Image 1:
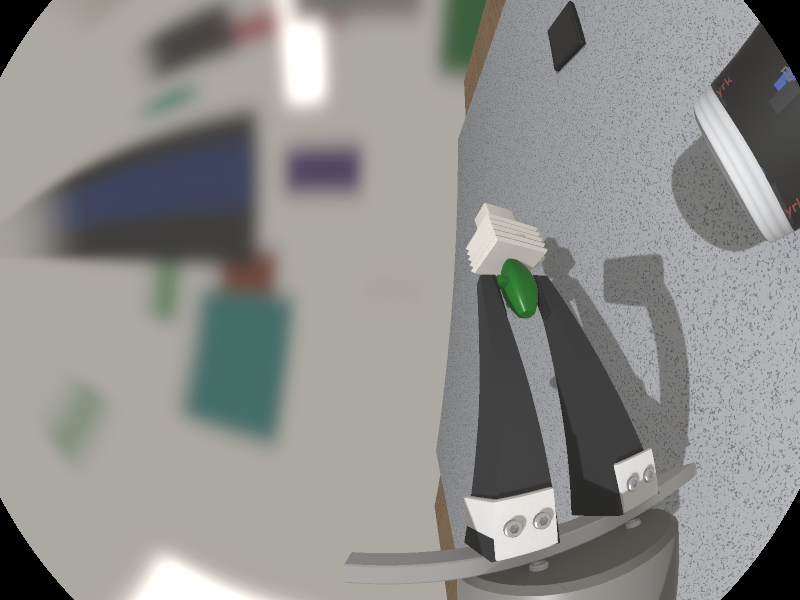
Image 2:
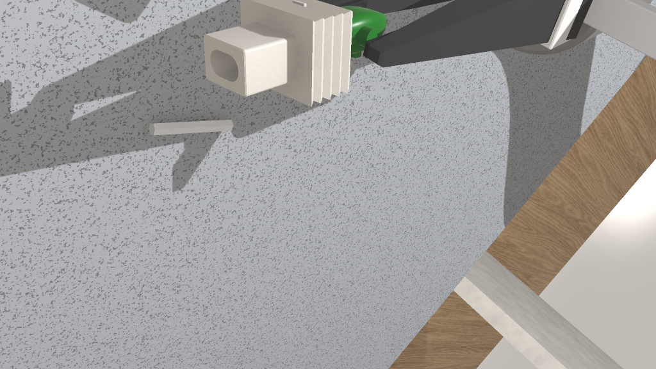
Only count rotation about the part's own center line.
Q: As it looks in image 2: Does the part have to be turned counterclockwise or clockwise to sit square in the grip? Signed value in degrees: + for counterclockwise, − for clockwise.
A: -13
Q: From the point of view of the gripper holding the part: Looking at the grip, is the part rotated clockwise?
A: Yes
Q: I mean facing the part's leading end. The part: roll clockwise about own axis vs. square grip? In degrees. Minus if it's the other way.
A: -13
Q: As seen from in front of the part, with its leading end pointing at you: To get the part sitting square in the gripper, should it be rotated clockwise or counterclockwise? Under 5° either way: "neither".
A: Clockwise
